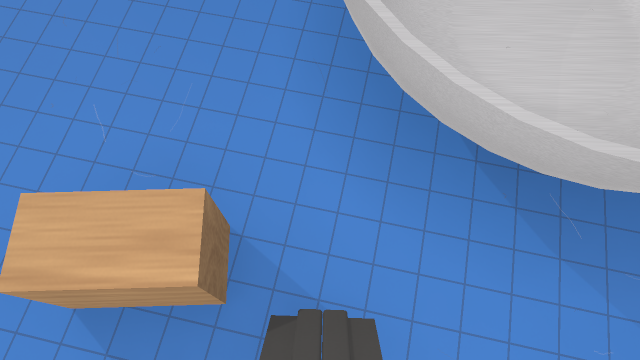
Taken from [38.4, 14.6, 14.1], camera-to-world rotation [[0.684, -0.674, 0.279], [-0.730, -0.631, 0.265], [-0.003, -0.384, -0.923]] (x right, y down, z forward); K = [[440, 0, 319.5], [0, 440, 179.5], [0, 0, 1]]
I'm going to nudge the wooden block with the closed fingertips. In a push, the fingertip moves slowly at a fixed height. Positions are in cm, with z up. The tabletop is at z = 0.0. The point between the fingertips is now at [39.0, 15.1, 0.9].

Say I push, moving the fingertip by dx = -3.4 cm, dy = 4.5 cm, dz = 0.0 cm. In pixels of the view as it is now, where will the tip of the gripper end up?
[128, 314]

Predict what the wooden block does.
It slides along with almost no turn.
